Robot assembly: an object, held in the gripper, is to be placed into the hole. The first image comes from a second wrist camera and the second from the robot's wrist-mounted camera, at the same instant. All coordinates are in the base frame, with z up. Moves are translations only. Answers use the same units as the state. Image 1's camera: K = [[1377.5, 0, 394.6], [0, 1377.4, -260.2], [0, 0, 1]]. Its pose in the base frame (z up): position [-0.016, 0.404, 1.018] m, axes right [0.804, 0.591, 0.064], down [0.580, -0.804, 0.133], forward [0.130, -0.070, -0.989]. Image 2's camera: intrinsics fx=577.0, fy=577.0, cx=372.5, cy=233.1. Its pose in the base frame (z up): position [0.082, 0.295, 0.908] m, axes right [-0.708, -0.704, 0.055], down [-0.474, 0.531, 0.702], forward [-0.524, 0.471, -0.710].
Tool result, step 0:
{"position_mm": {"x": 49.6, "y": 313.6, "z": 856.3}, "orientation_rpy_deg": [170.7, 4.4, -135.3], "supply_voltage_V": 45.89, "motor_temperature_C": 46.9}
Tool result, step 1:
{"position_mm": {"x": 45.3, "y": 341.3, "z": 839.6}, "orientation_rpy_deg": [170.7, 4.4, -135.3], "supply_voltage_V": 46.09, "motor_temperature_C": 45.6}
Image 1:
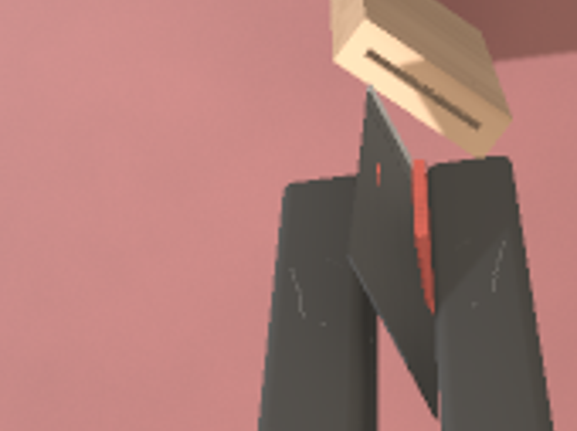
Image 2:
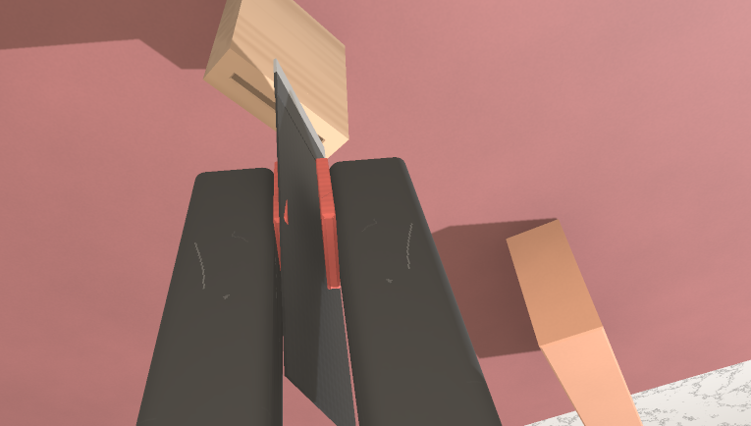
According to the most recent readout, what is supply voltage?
46.09 V
